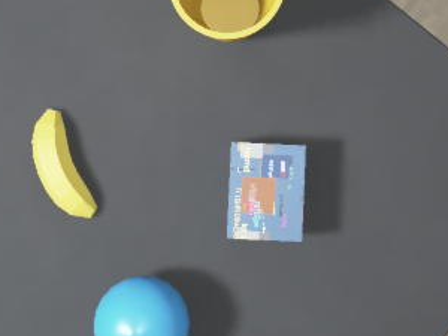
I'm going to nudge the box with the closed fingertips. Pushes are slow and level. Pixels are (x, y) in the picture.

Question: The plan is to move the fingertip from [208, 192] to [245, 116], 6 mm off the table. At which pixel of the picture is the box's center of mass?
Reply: [265, 189]

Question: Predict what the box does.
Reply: It slides, and turns clockwise by about 10° (seen from above).
